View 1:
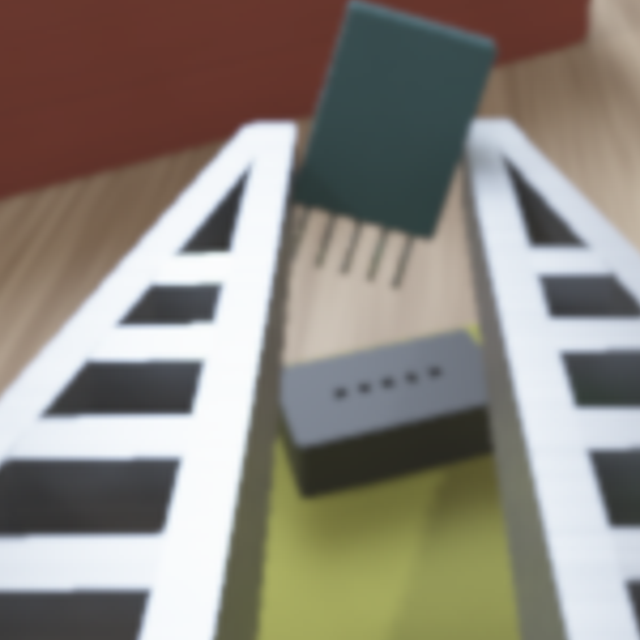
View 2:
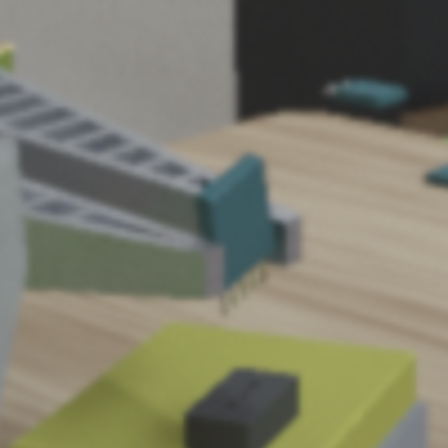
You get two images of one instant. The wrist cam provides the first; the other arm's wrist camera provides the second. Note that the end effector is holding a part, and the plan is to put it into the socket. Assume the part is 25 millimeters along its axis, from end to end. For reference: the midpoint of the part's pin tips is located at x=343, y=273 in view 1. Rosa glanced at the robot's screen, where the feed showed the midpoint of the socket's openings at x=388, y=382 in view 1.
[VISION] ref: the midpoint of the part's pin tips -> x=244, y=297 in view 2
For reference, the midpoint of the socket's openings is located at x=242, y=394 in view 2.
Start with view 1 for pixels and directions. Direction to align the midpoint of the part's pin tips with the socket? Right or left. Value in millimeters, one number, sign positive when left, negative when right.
-4.1

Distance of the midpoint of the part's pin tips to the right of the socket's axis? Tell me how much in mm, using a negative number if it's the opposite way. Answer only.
-4.1

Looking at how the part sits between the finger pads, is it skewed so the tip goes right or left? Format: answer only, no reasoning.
left

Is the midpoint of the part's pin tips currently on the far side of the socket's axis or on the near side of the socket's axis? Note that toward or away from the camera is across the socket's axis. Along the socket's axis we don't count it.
near side

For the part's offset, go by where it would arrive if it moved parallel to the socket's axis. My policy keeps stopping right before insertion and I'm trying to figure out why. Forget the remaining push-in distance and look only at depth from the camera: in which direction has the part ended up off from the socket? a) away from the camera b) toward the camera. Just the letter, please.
b

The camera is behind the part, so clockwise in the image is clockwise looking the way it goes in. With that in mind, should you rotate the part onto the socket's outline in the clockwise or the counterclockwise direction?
Rotate it in the counterclockwise direction.

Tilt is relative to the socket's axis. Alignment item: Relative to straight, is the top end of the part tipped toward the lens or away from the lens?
The top end is tipped 10° away from the lens.

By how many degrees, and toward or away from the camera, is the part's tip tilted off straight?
10 degrees, toward the camera.

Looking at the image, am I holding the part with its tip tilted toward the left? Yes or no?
Yes
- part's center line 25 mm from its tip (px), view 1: x=423, y=26
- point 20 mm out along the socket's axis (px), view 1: x=384, y=215
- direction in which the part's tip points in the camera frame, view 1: [-0.29, 0.93, 0.23]
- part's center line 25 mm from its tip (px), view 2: x=229, y=176
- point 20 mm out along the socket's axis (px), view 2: x=239, y=279
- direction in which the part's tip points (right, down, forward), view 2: [0.09, 0.84, 0.53]
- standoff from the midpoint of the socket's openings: 15.2 mm
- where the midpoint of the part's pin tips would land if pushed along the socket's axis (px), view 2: x=247, y=383
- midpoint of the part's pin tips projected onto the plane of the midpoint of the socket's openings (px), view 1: x=348, y=399

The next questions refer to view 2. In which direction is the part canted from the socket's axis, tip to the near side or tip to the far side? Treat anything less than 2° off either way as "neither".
far side

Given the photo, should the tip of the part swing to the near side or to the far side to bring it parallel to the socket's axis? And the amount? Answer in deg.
near side, 20°
